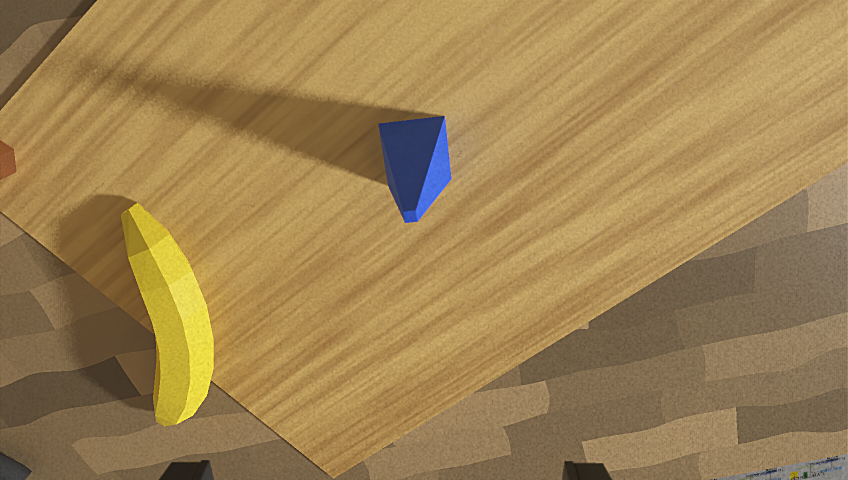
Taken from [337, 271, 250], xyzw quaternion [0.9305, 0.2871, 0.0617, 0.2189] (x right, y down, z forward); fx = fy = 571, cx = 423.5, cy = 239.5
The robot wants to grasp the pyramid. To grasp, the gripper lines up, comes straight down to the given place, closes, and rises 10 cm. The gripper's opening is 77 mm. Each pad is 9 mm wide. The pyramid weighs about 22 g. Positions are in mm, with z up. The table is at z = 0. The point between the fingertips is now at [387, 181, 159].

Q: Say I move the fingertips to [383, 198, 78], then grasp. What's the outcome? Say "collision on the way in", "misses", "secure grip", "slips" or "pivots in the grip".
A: misses

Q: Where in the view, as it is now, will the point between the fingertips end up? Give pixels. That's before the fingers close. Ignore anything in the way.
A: [420, 241]

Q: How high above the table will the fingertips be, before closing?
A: 78 mm
